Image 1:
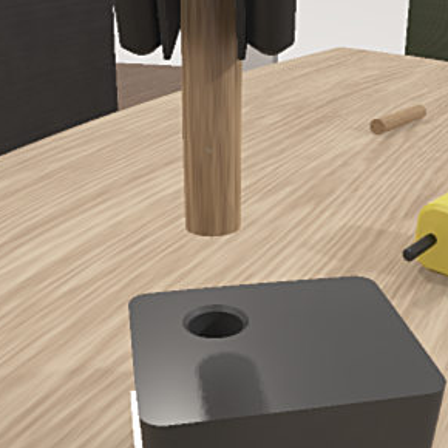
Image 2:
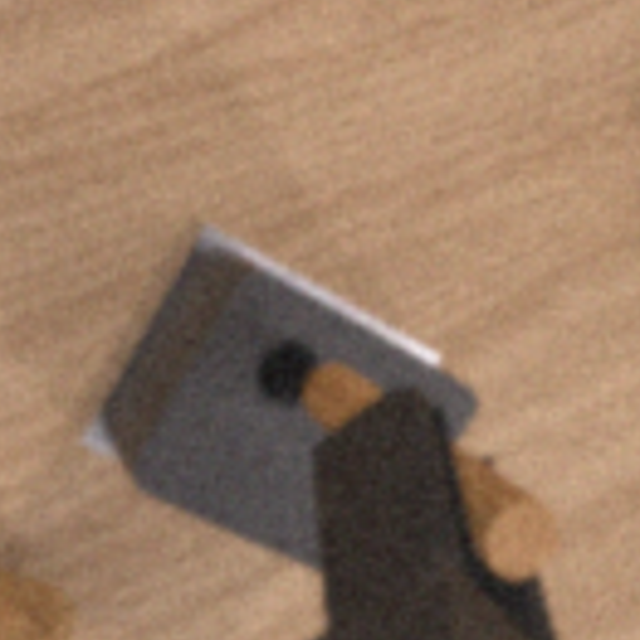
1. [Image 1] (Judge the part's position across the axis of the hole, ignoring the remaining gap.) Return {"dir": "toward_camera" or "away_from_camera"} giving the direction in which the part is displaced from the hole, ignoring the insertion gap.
{"dir": "away_from_camera"}
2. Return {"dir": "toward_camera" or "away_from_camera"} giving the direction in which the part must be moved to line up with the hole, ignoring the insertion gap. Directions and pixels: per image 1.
{"dir": "toward_camera"}
